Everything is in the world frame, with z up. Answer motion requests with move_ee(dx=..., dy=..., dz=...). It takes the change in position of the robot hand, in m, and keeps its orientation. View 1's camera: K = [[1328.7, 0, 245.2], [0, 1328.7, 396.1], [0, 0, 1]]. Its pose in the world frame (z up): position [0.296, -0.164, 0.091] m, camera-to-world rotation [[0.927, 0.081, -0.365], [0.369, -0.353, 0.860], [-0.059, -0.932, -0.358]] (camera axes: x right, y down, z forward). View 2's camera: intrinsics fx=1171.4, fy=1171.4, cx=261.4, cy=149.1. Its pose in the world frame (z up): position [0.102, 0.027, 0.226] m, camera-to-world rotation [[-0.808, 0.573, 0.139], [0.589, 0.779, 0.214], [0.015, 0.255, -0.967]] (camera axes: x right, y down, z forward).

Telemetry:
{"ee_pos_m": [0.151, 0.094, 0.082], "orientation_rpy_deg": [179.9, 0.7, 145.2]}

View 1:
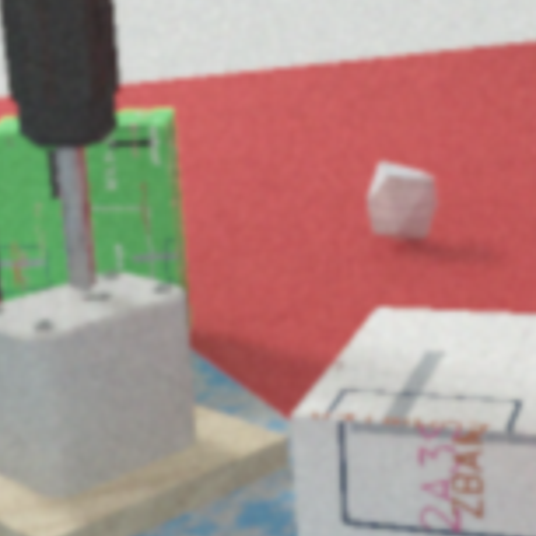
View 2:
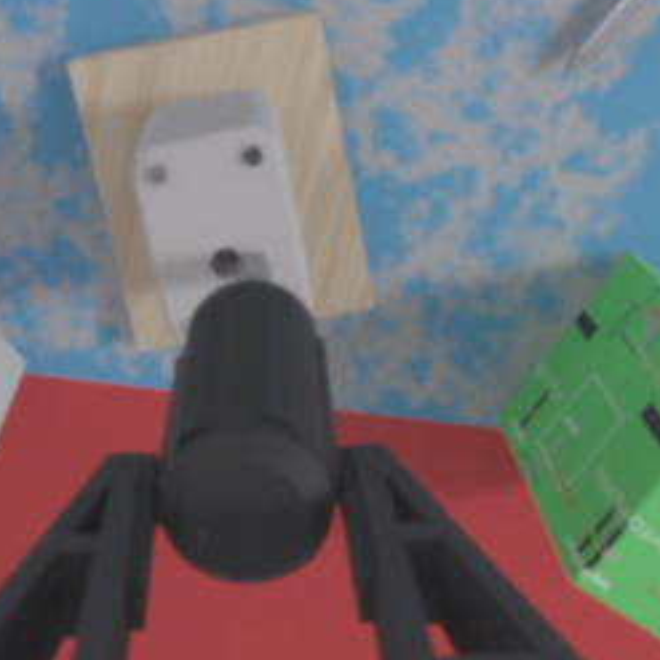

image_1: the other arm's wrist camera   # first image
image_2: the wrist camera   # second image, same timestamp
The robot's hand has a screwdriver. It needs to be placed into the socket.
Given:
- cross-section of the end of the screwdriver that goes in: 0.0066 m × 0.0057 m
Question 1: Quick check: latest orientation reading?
[179.9, 0.7, 145.2]
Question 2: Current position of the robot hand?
[0.151, 0.094, 0.082]
